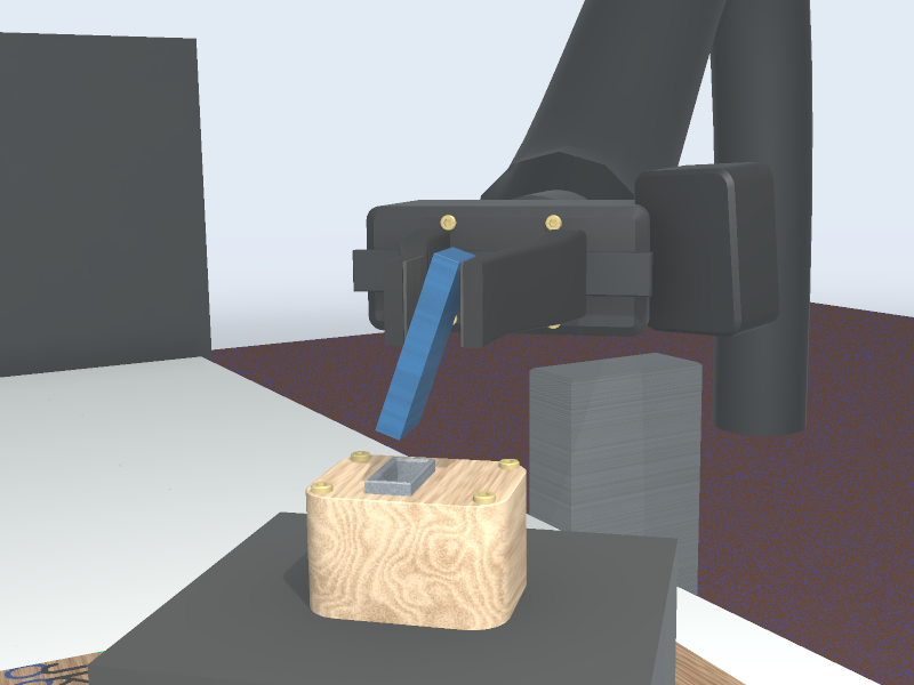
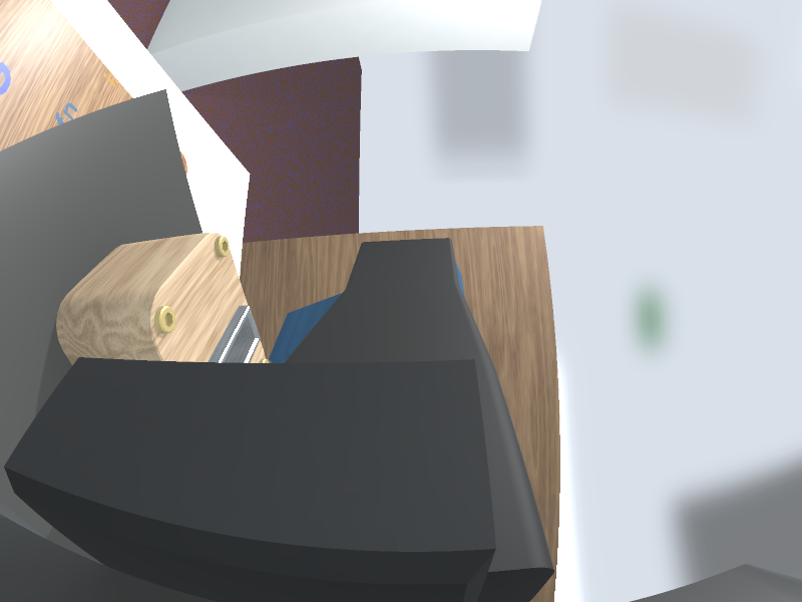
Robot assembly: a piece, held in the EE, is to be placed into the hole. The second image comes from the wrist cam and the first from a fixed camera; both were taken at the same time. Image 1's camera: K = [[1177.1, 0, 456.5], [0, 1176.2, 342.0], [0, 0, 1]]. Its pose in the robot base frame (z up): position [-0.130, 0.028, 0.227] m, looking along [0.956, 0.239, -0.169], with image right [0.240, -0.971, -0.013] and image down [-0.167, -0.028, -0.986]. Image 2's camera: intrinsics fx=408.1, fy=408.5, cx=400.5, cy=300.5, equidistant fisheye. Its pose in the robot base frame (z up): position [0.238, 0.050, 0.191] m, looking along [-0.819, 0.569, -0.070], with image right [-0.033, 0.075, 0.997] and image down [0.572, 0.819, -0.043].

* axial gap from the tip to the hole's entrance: 0.0120 m
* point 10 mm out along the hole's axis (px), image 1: (400, 432)
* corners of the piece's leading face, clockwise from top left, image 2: (286, 313), (299, 331), (283, 377), (267, 358)
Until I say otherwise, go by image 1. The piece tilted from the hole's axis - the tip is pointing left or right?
left
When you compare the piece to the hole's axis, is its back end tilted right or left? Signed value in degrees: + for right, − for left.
19
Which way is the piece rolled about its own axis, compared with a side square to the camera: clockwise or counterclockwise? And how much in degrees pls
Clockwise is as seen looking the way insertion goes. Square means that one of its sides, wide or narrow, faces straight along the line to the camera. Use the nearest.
11° clockwise
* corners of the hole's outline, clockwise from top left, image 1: (374, 478), (397, 458), (426, 460), (405, 480)
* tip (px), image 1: (397, 427)
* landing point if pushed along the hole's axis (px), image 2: (244, 344)
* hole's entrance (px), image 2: (242, 350)
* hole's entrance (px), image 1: (401, 469)
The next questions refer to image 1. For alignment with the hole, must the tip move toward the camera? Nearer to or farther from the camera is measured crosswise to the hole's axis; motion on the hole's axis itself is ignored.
no
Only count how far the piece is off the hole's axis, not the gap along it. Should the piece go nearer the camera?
No
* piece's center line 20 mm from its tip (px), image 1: (420, 358)
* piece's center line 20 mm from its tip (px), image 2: (349, 322)
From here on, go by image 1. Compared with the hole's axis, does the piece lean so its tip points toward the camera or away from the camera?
away
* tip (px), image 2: (284, 343)
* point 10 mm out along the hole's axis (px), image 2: (275, 349)
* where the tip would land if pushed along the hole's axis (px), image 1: (398, 471)
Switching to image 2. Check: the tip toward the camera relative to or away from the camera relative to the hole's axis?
away
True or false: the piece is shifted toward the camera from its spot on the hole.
False
